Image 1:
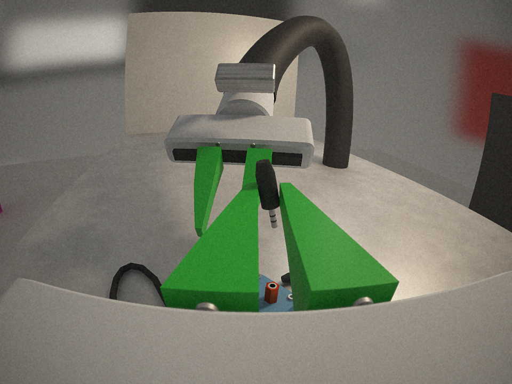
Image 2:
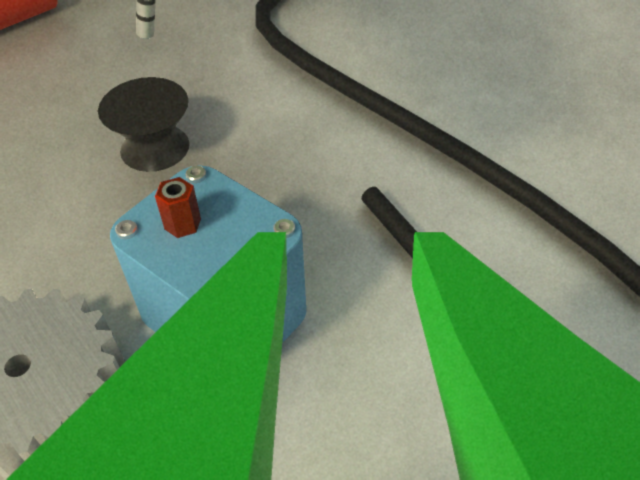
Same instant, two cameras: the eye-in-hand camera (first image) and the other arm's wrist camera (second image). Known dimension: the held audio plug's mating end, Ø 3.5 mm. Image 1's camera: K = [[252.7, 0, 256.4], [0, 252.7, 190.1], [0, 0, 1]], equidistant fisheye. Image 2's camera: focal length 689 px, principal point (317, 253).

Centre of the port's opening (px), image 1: (272, 285)
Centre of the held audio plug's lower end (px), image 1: (274, 227)
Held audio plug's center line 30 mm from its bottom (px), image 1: (265, 178)
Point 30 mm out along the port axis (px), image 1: (276, 248)
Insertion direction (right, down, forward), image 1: [-0.05, 0.93, 0.36]
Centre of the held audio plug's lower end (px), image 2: (145, 35)
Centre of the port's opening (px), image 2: (173, 189)
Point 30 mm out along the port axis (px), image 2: (148, 92)
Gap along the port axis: 44.4 mm
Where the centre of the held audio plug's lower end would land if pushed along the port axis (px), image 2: (183, 191)
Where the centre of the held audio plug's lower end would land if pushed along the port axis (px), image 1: (268, 284)

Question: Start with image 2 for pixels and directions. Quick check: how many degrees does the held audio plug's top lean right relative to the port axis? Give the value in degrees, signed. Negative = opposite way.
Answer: +13

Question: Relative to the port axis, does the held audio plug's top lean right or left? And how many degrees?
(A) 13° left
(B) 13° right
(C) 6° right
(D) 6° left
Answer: B

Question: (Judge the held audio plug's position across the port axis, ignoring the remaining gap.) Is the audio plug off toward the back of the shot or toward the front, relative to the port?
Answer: Toward the front

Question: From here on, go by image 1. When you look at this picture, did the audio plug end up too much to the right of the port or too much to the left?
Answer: left
